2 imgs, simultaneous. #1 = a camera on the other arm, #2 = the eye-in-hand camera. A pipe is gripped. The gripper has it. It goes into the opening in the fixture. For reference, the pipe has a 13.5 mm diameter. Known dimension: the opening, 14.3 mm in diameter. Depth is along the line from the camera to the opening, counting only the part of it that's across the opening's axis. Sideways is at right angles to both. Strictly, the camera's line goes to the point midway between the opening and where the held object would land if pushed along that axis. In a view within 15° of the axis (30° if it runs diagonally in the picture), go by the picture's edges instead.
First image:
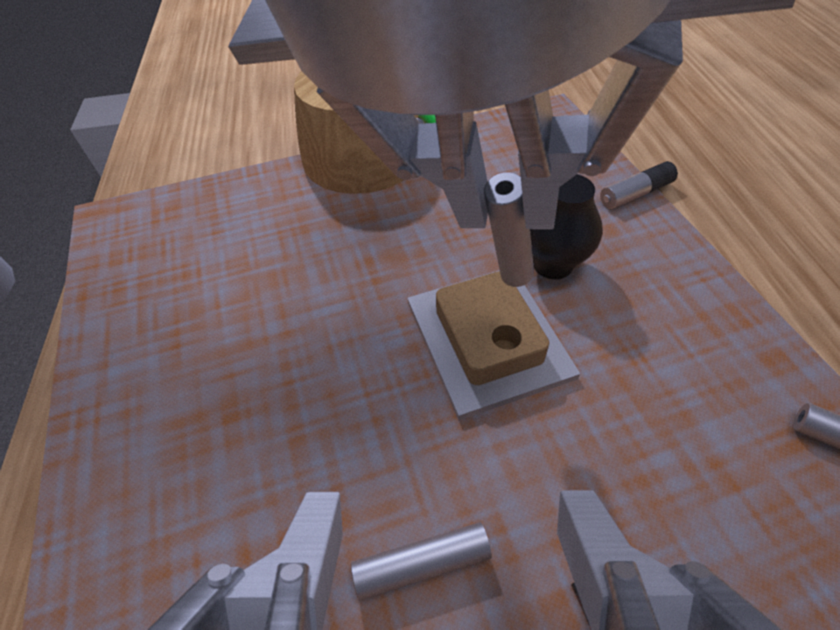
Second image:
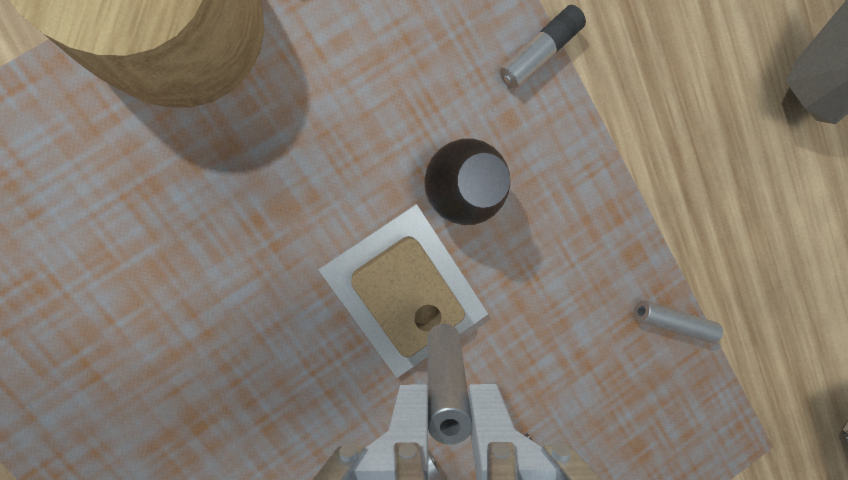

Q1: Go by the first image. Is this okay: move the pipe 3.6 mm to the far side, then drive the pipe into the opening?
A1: Not yet. That move goes the wrong way. Tilt the pipe's back end 9.2° right and 11.2° to the far side, pivoting on its tip. Shift the pipe 3.6 mm to the near side. Then push it straight in.
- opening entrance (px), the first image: (506, 337)
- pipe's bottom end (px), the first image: (517, 272)
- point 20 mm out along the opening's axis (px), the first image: (510, 311)
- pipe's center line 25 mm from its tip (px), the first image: (511, 236)
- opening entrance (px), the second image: (427, 318)
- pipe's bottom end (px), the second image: (443, 337)
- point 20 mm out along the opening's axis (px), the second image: (434, 330)
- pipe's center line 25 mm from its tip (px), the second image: (446, 373)
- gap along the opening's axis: 41.2 mm
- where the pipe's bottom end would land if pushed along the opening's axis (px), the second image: (427, 311)
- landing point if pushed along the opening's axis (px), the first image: (507, 330)
